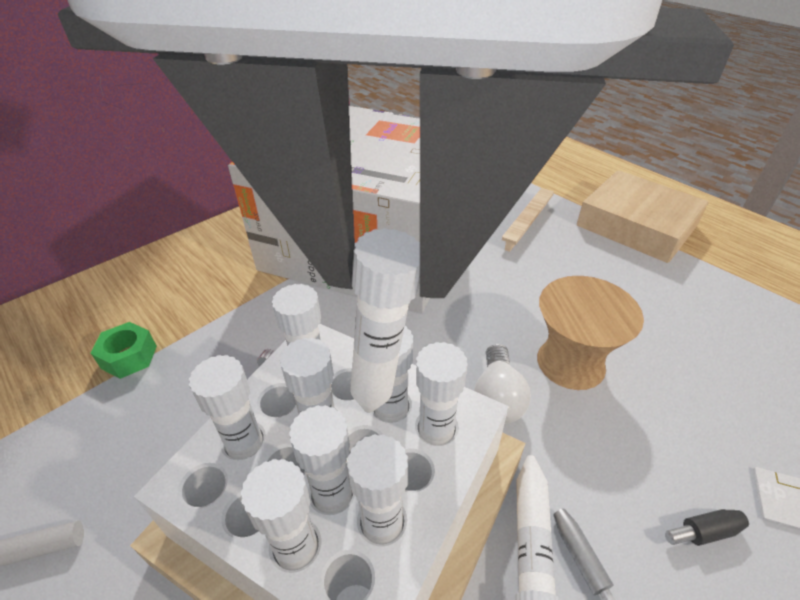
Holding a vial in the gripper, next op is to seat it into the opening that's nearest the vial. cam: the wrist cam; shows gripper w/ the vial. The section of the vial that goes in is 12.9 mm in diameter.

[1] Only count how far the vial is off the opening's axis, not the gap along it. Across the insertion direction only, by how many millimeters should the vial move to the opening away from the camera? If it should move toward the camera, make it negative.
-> +1.2 mm
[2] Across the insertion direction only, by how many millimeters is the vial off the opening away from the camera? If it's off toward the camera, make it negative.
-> -1.2 mm
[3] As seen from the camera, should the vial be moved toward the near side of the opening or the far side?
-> far
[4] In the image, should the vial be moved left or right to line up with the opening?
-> Left
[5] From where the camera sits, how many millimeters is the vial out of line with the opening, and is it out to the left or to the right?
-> 2.9 mm, to the right
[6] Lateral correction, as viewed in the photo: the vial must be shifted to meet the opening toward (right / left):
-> Left
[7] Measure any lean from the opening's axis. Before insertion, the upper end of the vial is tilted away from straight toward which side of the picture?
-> Right
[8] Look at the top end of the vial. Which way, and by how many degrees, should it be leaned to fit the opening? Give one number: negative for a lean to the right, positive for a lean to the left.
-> +7°
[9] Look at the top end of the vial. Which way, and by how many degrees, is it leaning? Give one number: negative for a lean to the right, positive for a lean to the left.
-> -7°
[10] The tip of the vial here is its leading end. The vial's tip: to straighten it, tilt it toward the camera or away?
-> Toward, by 3°.
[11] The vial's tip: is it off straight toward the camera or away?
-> Away, by 3°.
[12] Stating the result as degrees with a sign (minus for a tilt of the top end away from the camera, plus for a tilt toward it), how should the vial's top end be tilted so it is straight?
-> -3°
